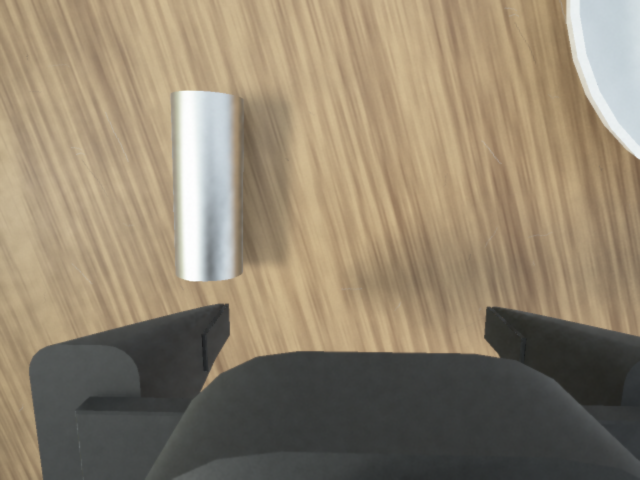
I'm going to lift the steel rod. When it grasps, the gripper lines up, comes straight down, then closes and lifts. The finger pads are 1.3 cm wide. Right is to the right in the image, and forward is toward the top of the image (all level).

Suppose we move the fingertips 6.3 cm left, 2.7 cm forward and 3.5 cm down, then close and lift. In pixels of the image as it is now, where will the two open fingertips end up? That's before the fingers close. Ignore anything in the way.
(111, 233) and (321, 235)

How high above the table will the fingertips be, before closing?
1.5 cm

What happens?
It's held firmly, and lifts cleanly.
